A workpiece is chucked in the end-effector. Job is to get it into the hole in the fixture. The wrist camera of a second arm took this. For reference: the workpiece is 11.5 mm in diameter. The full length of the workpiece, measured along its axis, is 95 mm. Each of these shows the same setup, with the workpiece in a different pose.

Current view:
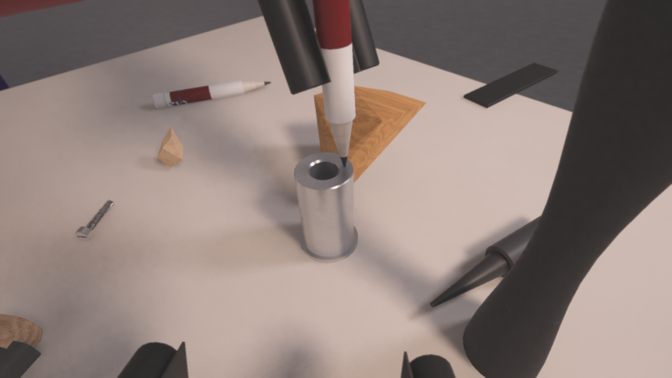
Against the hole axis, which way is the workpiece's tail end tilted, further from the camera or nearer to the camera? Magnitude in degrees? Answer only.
further, 2 degrees

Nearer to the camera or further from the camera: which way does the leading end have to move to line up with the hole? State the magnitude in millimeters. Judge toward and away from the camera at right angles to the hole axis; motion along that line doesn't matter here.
nearer, 1 mm
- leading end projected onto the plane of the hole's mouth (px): (344, 166)

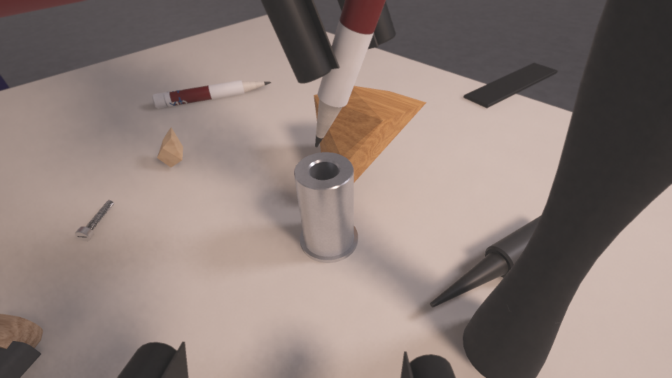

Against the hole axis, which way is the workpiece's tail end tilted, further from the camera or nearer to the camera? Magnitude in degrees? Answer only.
nearer, 6 degrees

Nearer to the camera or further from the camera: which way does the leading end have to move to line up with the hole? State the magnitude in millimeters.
nearer, 4 mm
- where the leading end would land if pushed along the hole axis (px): (317, 163)

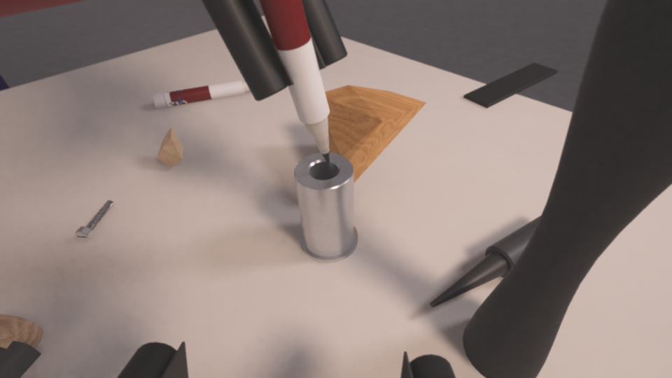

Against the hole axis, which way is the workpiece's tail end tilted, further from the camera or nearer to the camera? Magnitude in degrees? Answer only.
nearer, 4 degrees

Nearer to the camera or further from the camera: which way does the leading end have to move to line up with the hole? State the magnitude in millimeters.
further, 2 mm
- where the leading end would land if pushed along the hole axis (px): (328, 171)

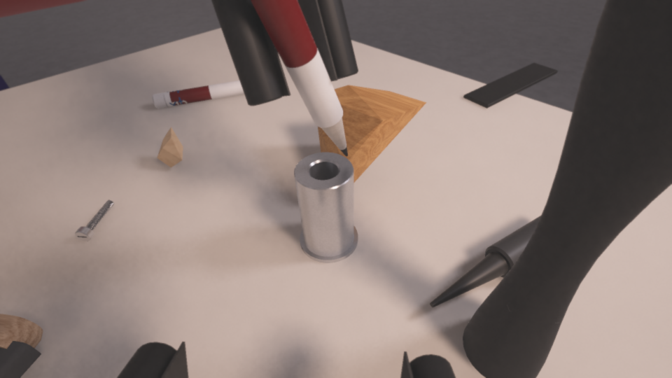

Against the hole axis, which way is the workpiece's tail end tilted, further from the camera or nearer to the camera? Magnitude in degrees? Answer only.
nearer, 13 degrees

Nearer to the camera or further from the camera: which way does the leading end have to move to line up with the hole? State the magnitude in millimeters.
nearer, 4 mm
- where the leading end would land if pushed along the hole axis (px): (346, 162)
